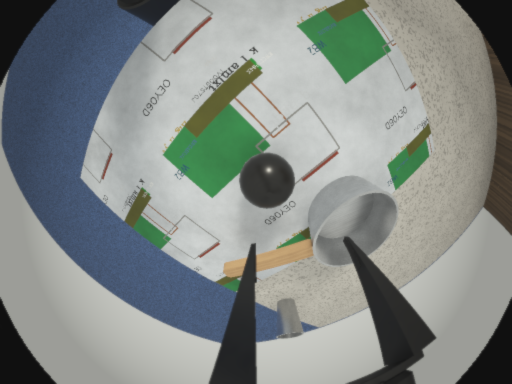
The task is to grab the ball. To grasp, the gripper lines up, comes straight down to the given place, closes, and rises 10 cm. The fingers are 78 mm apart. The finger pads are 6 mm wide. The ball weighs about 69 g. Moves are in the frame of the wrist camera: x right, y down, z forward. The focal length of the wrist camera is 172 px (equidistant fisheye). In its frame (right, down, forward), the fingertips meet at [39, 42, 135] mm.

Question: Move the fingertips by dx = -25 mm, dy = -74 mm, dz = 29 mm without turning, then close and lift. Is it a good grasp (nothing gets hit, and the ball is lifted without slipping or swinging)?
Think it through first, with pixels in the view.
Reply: Open fingertips: [230, 160] and [308, 160]
Their height above the table: 40 mm
Way in: clear.
The fingers overlap it by 9 mm from their tips.
They meet a corner or a slope.
That's too steep for friction to hold.
Answer: No
